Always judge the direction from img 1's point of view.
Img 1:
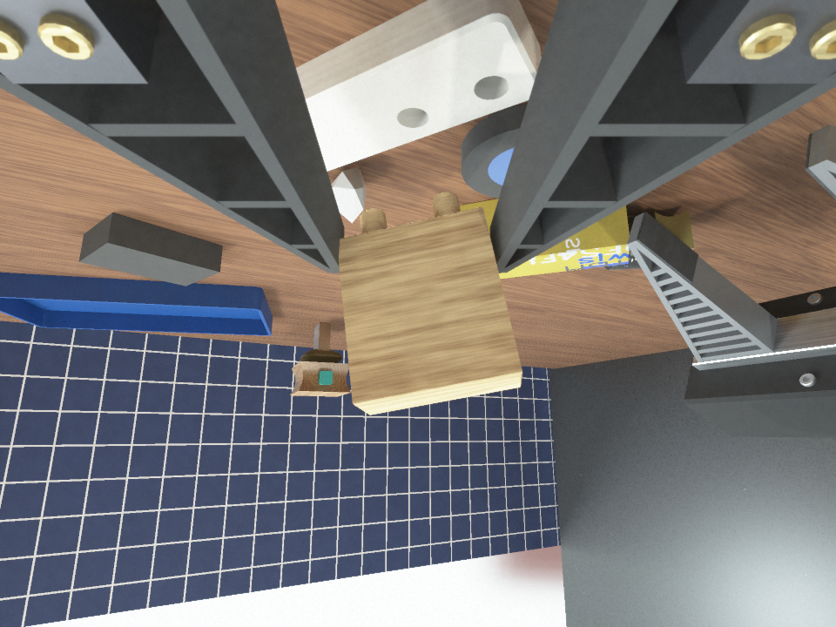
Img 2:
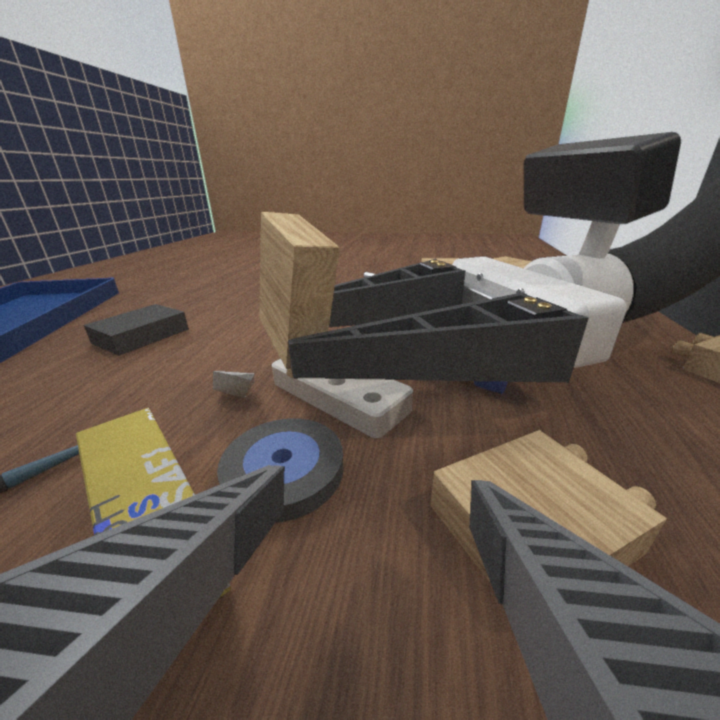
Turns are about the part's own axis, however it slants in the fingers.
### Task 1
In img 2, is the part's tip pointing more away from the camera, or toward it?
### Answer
Away
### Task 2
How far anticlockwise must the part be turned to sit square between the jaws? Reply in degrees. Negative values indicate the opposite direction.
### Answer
-10
